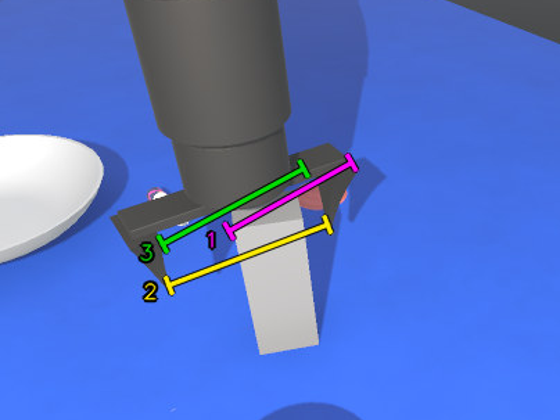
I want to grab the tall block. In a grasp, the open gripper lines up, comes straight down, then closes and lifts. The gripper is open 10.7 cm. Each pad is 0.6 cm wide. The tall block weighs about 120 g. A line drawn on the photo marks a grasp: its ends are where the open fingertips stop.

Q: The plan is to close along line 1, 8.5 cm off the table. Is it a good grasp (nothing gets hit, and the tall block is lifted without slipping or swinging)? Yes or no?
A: No
